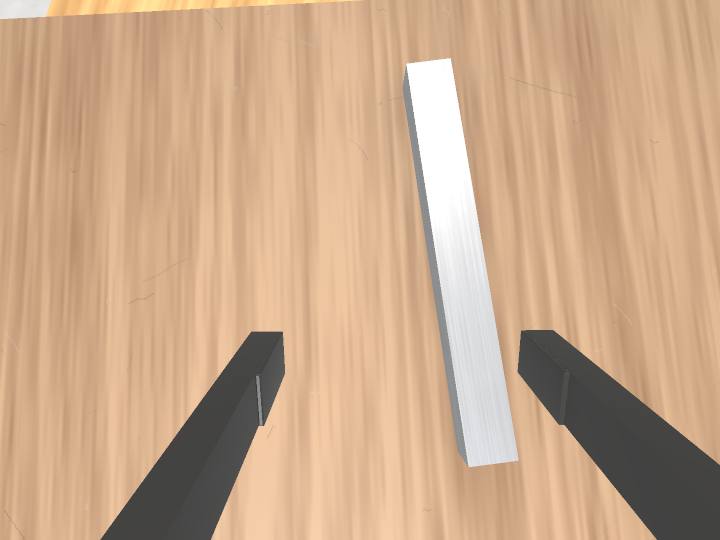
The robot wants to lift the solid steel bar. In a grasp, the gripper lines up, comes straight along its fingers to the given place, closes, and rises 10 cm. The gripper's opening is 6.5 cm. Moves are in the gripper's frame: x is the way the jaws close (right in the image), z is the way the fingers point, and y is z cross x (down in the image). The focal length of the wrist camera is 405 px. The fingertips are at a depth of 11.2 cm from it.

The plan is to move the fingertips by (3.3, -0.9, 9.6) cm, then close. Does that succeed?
Yes.

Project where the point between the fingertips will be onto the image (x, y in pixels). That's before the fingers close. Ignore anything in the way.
(450, 253)

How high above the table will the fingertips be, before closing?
1.4 cm
